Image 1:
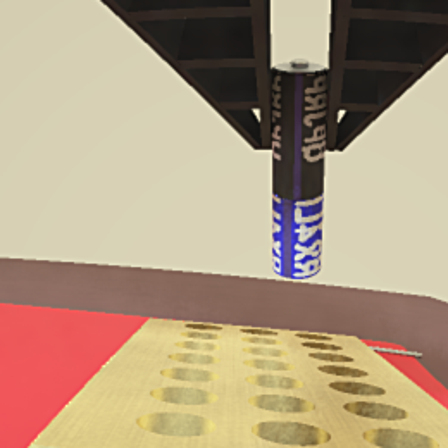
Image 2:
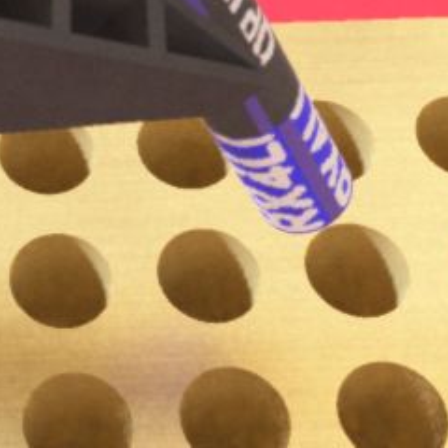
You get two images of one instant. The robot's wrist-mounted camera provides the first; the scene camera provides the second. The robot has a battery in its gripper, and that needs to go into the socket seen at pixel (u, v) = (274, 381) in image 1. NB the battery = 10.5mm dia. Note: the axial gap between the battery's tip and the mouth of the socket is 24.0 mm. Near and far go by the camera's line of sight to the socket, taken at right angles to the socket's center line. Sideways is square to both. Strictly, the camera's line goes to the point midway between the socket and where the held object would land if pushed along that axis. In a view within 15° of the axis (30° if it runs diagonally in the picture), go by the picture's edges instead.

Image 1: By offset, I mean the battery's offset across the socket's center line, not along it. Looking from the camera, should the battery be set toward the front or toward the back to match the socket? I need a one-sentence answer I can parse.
It should be set toward the front.
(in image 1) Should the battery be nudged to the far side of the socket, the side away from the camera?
No
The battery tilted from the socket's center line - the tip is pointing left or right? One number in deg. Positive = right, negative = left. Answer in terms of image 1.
4.7
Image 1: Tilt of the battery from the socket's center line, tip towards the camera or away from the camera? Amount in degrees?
Away, 27.7 deg
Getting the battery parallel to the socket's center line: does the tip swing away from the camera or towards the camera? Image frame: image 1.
Towards
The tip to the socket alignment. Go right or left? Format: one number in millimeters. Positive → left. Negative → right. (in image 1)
2.2
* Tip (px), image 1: [296, 268]
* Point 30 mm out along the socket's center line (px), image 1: [289, 239]
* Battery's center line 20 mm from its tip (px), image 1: [298, 182]
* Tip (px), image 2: [305, 193]
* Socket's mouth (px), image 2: [209, 274]
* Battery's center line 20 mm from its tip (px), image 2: [243, 86]
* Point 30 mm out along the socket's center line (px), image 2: [248, 144]
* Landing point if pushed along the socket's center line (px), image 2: [268, 294]
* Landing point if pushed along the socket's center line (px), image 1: [285, 375]
